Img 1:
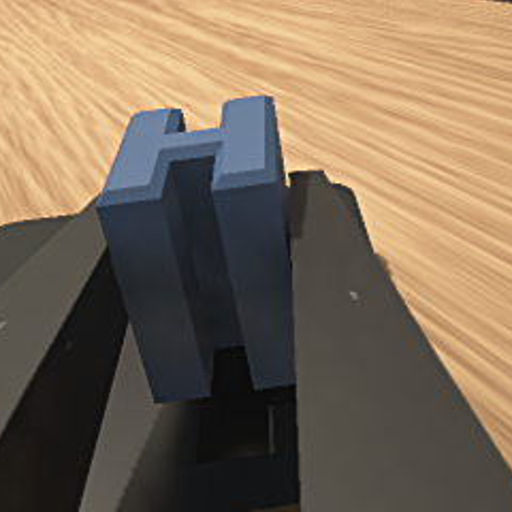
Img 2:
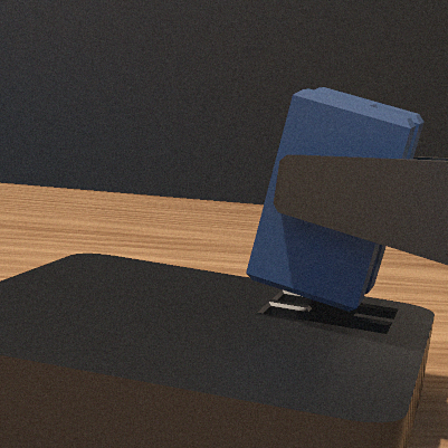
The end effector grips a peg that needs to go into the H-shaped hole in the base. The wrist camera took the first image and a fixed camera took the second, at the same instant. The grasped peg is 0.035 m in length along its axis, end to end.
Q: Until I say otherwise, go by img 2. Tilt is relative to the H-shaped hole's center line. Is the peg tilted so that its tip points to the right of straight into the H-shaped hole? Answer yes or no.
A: no
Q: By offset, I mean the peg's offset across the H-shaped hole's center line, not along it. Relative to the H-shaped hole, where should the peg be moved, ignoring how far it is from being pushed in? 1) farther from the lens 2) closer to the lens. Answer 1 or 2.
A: 1
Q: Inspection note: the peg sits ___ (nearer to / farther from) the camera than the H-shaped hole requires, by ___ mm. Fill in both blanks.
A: Nearer to, 5 mm
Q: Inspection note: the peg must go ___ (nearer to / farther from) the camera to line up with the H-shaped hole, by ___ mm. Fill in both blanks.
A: Farther from, 5 mm
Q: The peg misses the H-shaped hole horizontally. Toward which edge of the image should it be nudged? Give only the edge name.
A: right
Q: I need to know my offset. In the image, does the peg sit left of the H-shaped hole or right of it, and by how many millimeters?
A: Left of it, 4 mm
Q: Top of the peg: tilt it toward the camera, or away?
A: Away
